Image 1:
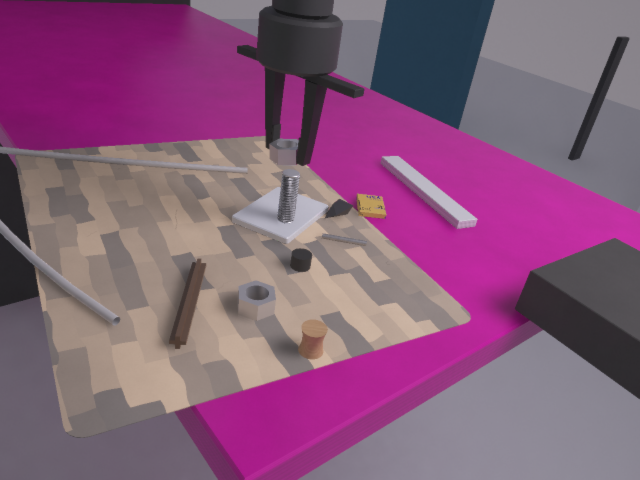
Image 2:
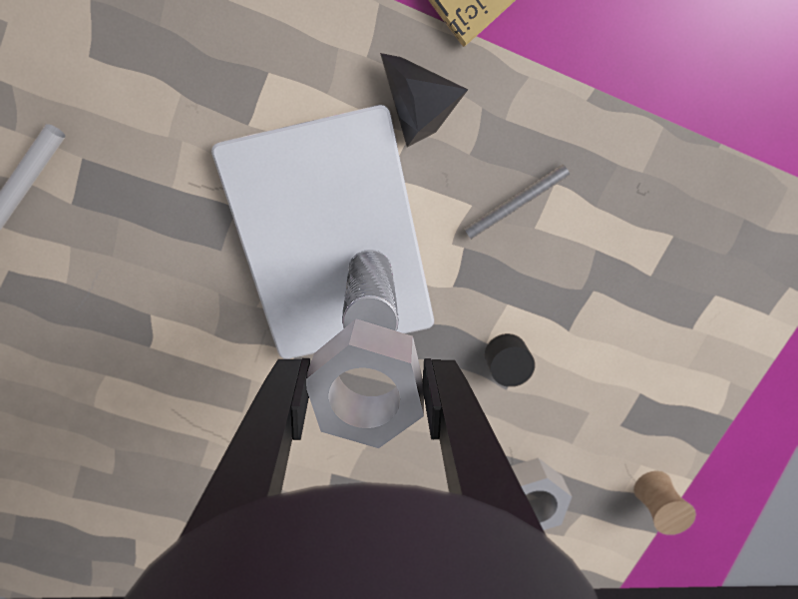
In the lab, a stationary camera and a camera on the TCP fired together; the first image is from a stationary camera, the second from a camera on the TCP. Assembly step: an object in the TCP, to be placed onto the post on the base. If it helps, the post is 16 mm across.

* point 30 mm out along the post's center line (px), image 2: (370, 375)
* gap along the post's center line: 13.9 mm
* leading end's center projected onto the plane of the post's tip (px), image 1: (285, 174)
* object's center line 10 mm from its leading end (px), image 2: (366, 390)
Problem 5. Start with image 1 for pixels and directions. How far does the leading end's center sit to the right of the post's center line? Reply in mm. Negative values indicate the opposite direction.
-4.6
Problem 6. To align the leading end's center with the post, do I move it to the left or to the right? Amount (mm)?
4.6 mm right
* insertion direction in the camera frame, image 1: [-0.14, 0.84, 0.52]
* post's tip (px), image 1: (291, 172)
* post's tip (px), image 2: (370, 322)
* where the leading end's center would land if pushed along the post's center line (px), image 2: (370, 345)
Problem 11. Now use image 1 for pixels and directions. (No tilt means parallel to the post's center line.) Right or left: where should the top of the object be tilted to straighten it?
right
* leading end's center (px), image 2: (370, 368)
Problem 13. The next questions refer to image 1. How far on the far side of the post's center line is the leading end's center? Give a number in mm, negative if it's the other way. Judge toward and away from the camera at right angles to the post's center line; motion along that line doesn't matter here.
-5.1
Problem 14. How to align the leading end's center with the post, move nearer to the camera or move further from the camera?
further
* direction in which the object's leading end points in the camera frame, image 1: [-0.03, 0.86, 0.50]
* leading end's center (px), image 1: (287, 159)
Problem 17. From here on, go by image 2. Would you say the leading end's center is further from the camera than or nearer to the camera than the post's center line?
further
